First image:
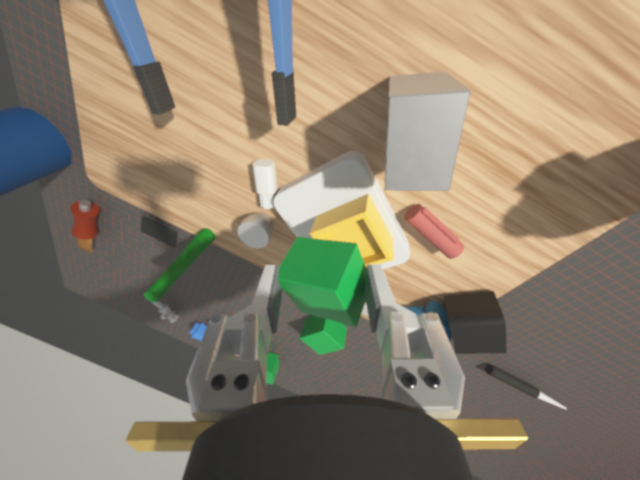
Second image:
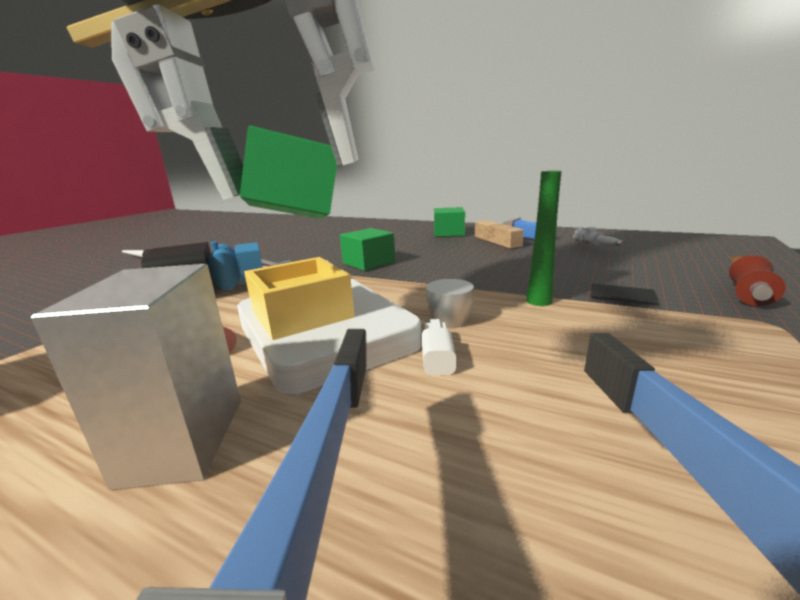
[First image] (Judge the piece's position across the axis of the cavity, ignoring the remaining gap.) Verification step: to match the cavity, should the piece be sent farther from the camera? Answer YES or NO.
YES

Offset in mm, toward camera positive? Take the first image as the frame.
19 mm

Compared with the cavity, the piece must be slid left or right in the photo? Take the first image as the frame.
Right

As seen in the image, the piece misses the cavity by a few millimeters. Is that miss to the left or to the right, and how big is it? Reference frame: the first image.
To the left, 8 mm

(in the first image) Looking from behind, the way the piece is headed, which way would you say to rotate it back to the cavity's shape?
Counterclockwise.

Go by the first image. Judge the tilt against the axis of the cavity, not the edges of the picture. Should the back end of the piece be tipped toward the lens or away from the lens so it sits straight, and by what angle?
Toward the lens, 17°

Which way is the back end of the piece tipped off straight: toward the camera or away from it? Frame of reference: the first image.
The back end is tipped away from the camera.

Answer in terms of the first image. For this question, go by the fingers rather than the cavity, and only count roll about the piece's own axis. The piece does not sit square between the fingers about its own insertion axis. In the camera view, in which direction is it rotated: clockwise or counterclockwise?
Counterclockwise

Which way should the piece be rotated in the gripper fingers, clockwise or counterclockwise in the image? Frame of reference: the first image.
Clockwise

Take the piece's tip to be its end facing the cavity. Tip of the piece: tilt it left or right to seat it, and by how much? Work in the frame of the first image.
Left by 10°

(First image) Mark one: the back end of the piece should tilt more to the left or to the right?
right
